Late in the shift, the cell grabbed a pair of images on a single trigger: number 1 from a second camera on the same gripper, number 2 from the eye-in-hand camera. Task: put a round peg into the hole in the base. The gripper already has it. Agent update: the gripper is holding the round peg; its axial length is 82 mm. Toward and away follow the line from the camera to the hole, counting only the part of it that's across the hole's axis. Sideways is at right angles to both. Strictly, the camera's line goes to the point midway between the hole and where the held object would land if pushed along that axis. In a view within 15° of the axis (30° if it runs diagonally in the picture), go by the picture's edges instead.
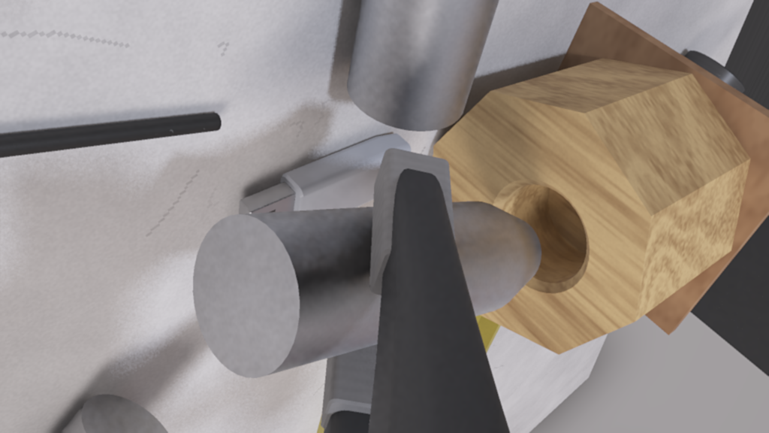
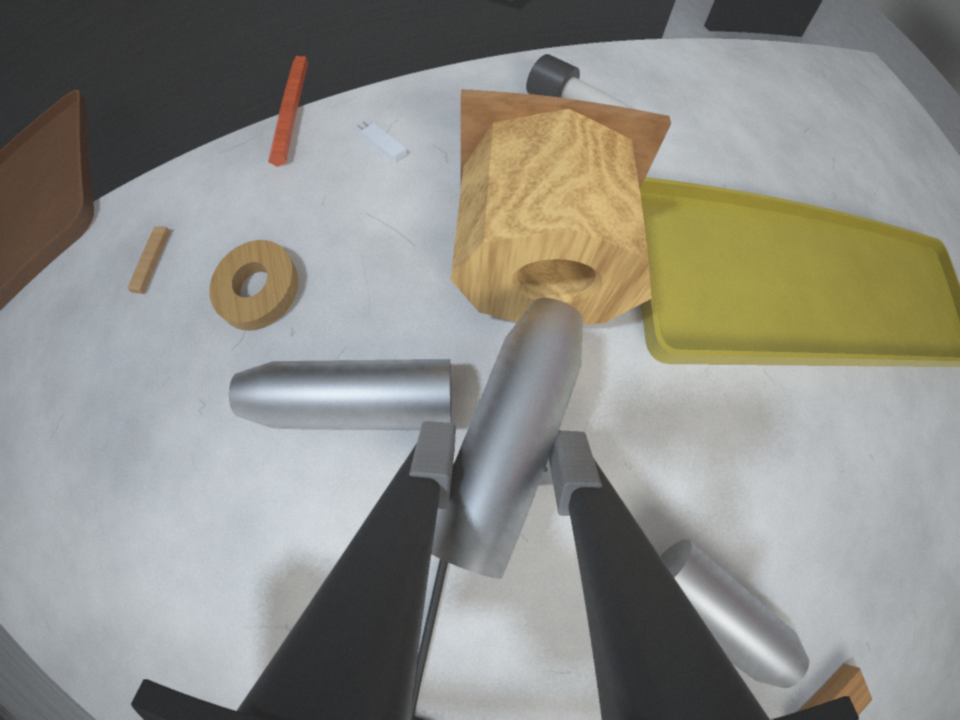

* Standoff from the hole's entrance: 0.0106 m
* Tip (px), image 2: [557, 312]
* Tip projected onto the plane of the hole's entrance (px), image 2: [557, 282]
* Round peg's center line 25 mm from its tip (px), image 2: [531, 382]
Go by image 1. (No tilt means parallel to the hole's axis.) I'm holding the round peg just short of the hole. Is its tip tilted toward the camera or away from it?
Away from the camera.
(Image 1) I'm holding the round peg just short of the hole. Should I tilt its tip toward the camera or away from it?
Toward the camera.
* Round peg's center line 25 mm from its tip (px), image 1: [450, 261]
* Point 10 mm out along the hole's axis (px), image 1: [511, 249]
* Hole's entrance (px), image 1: [536, 237]
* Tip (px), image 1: [509, 251]
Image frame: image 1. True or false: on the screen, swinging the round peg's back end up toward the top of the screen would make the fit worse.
True
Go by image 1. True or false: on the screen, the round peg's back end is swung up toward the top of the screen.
True
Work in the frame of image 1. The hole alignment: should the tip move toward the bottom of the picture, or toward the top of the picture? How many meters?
0.0000 m
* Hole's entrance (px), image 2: [556, 282]
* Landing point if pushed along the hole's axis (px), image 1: [536, 237]
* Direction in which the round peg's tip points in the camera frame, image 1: [0.63, -0.05, 0.77]
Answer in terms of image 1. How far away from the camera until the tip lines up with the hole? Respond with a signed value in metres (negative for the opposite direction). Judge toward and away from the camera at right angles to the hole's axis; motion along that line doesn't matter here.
-0.0004
